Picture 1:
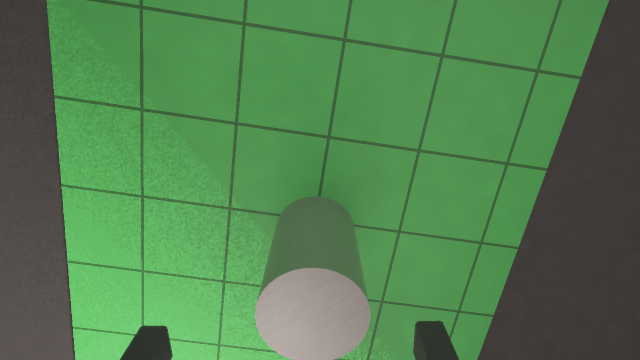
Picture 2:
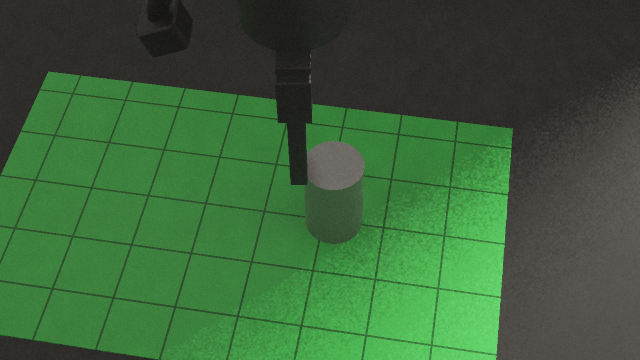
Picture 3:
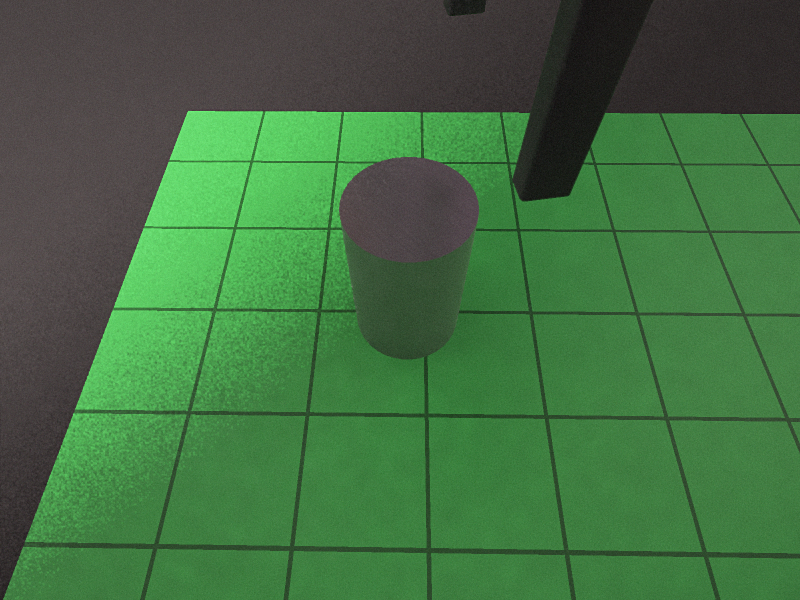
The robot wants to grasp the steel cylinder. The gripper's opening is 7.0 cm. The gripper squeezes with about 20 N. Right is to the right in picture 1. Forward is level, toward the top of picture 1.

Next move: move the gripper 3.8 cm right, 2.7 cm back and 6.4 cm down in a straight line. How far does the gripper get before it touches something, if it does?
About 4.9 cm
